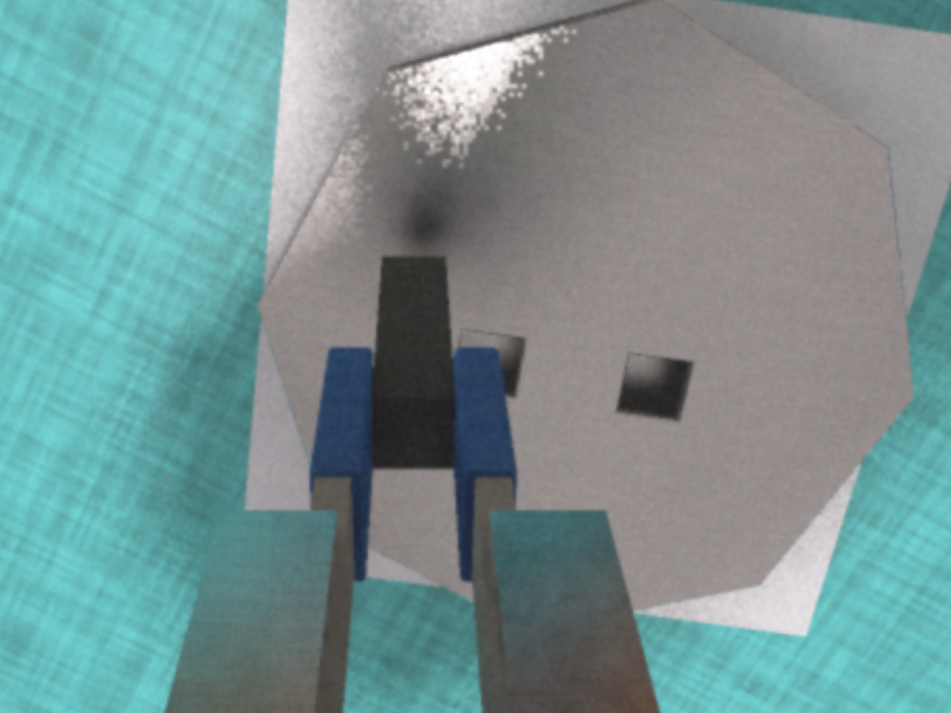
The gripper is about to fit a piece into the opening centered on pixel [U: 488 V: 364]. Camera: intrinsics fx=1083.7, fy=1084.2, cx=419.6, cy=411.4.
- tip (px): (413, 286)
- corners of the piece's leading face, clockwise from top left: (381, 256), (446, 256), (444, 315), (382, 315)
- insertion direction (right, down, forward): [0.03, -0.37, 0.93]

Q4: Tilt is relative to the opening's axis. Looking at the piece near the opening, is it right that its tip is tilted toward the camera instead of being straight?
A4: Yes

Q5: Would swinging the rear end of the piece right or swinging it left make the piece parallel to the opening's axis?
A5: left

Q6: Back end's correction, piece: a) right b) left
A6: b
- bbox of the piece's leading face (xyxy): [381, 256, 446, 315]

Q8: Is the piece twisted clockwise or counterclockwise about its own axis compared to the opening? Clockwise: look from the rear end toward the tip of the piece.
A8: counterclockwise

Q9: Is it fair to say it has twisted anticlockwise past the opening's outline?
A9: Yes
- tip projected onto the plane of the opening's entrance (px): (417, 256)

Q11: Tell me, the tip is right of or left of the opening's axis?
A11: left

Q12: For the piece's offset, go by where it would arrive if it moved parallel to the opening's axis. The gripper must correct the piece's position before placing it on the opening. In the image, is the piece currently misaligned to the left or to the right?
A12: To the left
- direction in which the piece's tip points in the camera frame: [0.00, -0.49, 0.87]

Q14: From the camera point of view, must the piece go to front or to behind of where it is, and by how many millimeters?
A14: To behind, 28.7 mm

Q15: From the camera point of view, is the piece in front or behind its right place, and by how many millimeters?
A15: In front, 28.7 mm
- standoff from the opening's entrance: 28.5 mm
